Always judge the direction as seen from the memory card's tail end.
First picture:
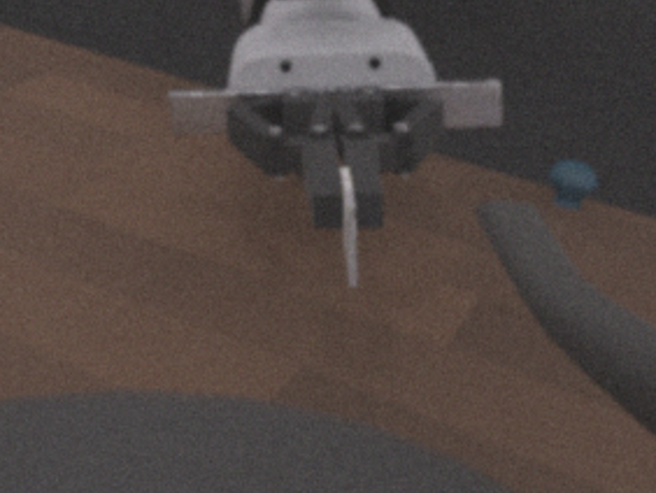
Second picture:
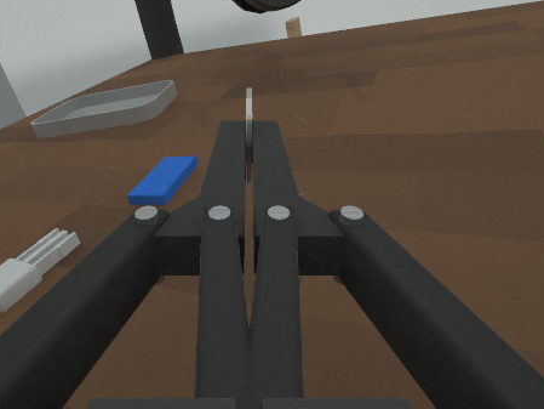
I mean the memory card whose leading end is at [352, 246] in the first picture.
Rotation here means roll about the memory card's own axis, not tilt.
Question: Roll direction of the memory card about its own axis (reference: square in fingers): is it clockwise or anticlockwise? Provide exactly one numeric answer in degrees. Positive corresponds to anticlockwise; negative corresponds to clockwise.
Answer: 0
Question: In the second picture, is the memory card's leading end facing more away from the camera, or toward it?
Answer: Away
